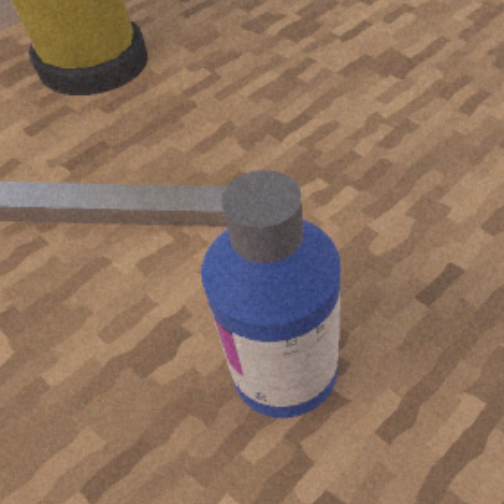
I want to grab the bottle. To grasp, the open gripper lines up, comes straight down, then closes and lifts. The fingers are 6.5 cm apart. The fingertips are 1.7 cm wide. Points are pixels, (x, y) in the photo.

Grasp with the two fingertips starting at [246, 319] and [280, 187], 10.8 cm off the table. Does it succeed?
Yes
